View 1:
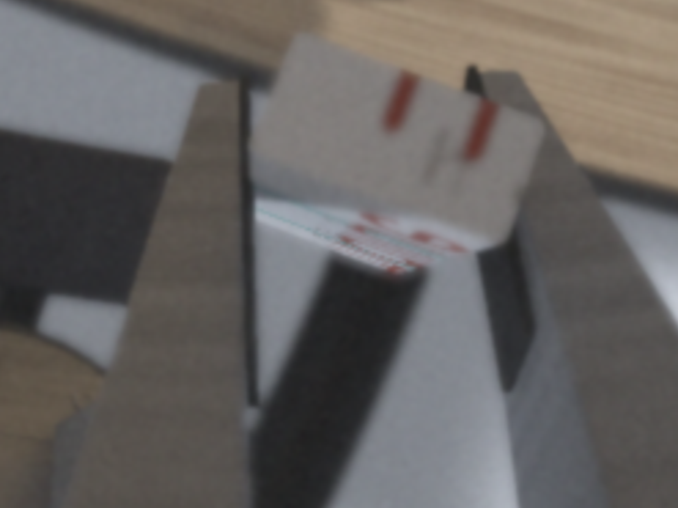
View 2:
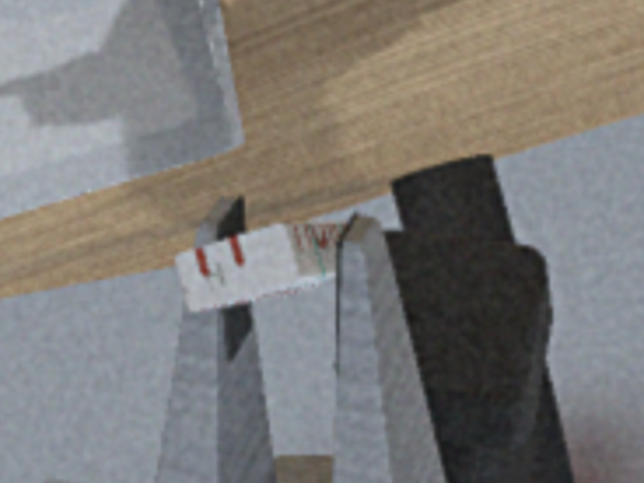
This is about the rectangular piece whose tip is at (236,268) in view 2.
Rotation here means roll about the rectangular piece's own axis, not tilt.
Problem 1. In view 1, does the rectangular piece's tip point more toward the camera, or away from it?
away
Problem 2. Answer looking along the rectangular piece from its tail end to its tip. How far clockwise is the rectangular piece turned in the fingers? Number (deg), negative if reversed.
24
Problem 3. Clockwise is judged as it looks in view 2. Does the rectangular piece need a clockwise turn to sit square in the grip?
yes
